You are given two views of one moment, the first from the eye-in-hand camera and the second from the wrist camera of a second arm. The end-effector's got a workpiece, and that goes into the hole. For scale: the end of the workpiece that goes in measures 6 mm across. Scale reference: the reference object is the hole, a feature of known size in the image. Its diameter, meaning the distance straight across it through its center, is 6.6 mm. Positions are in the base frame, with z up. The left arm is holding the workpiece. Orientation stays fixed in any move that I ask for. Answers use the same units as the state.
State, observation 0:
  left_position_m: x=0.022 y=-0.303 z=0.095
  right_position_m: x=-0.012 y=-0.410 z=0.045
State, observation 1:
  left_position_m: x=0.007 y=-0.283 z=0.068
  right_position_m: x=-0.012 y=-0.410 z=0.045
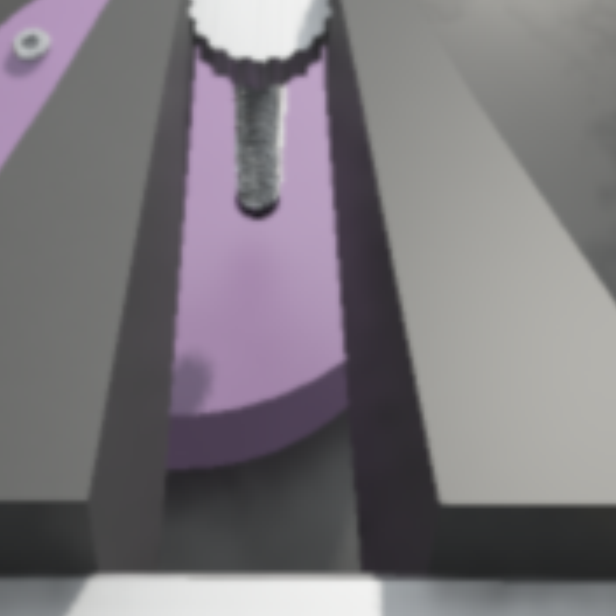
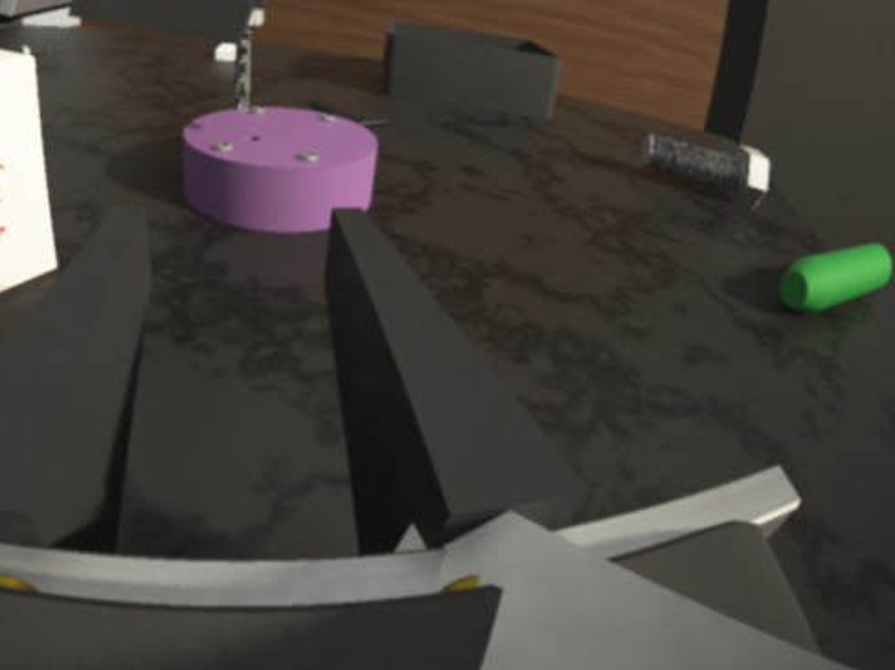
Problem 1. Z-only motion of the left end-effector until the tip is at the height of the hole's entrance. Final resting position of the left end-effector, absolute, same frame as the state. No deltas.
x=0.007 y=-0.283 z=0.057
